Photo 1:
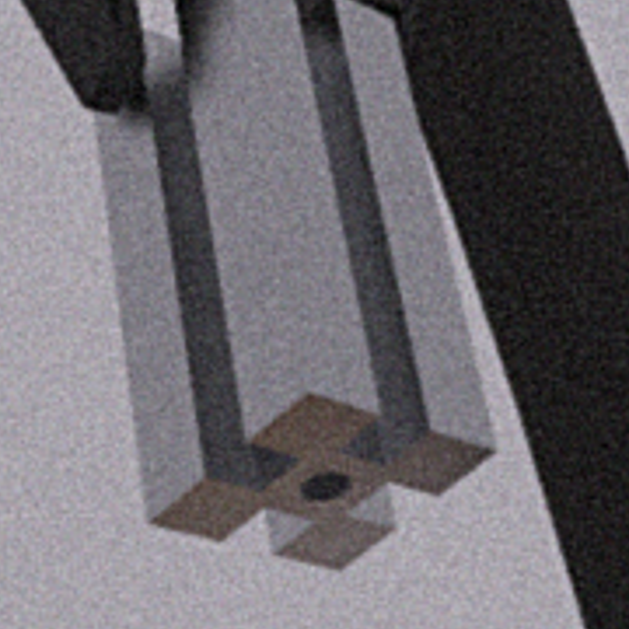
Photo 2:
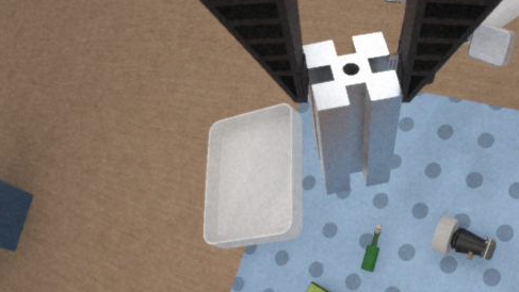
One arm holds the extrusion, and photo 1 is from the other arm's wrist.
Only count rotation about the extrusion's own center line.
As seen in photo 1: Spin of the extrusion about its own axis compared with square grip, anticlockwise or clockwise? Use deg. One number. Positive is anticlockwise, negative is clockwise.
-12.9
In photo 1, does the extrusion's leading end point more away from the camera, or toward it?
toward
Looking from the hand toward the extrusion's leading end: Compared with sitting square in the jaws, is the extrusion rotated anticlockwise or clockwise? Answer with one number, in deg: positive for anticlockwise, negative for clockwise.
12.9
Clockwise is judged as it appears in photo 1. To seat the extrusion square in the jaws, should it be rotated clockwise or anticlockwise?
anticlockwise
